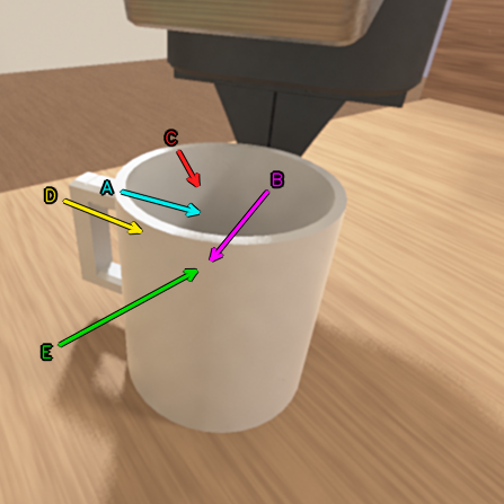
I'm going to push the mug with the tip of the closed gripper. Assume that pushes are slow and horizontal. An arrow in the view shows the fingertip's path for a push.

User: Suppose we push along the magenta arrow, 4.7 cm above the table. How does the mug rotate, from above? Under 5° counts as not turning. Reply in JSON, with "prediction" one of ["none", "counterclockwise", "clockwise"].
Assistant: {"prediction": "none"}
